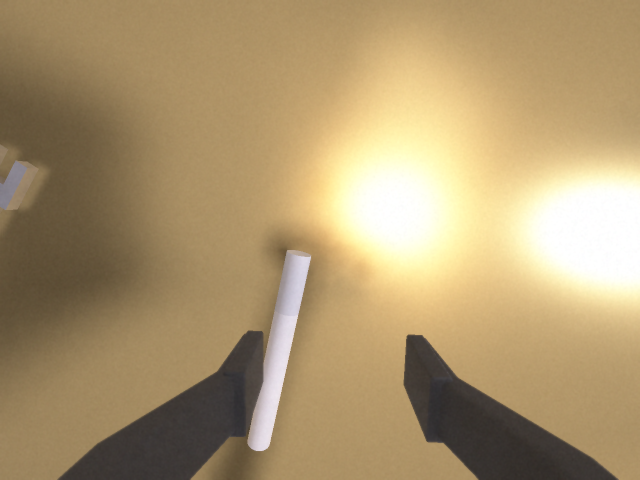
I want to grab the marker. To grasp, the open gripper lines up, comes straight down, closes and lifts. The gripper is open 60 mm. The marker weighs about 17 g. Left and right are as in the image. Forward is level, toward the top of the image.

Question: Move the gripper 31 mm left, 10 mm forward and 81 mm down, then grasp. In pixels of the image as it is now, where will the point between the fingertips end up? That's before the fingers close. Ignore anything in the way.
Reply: [284, 283]

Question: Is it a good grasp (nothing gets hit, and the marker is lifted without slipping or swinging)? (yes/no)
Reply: yes
